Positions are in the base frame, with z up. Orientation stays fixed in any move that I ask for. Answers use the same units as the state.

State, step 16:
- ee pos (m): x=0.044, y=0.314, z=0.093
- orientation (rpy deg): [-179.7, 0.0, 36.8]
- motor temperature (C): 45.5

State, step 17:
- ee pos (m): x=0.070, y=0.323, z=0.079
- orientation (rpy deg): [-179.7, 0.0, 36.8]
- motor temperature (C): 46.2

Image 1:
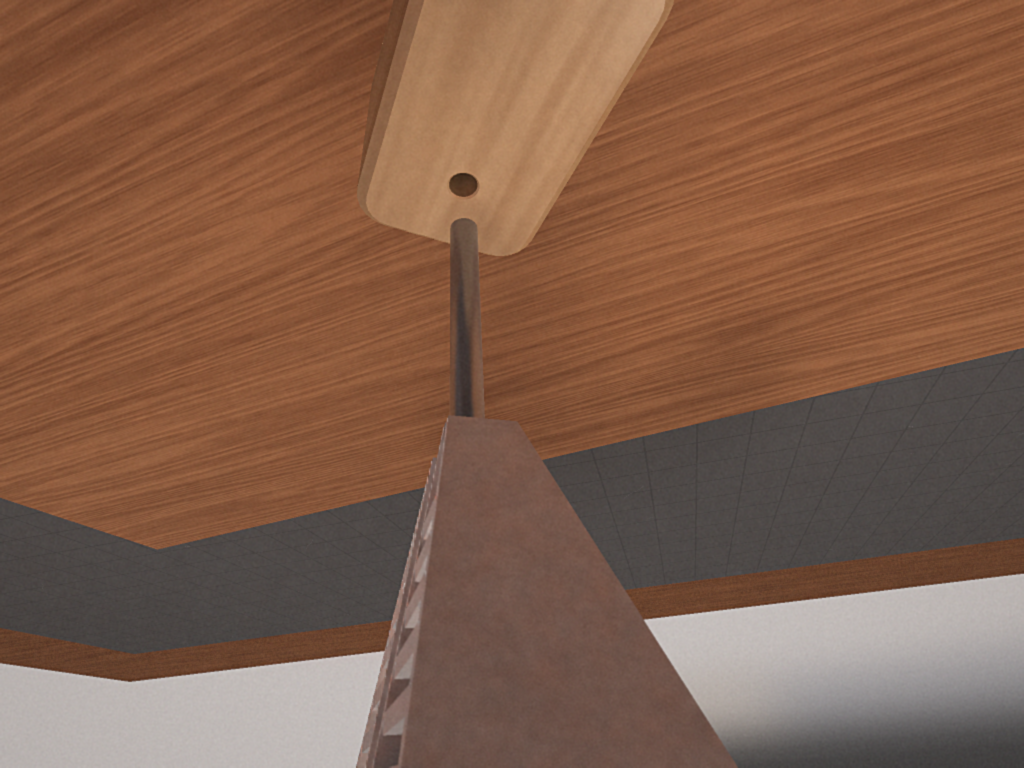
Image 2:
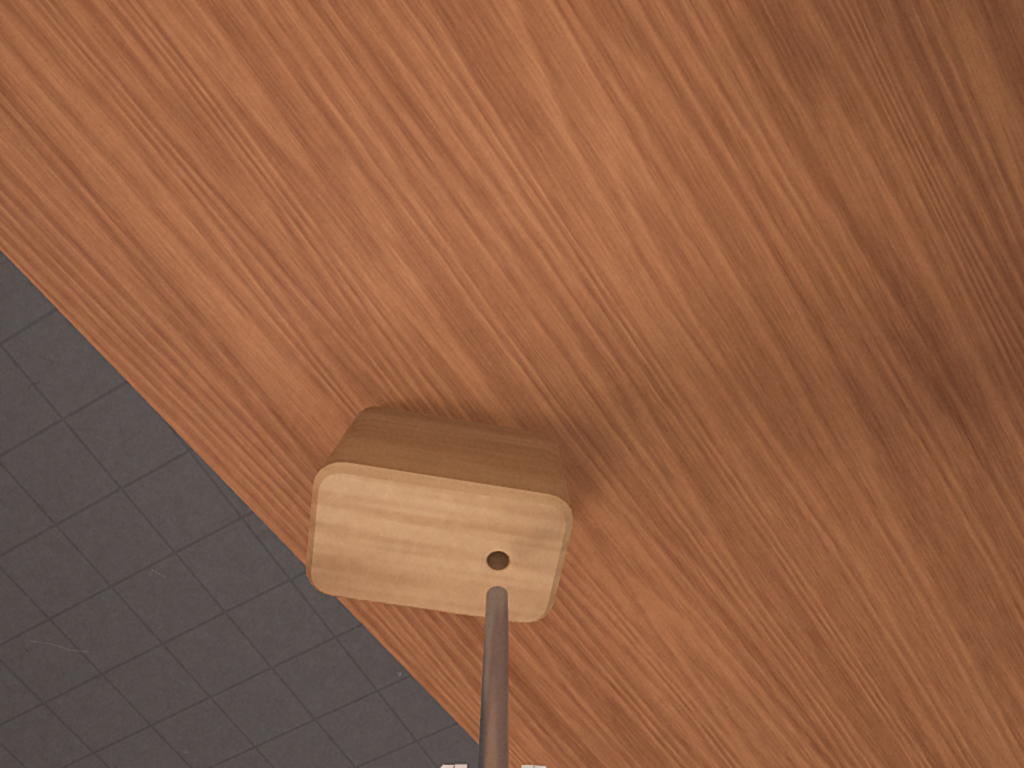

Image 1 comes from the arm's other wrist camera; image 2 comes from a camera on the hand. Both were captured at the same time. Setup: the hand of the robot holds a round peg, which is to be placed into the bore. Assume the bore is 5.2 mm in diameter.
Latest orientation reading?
[-179.7, 0.0, 36.8]

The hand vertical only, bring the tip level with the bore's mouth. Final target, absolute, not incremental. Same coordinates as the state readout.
x=0.070, y=0.323, z=0.068

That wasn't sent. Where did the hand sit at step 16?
x=0.044, y=0.314, z=0.093
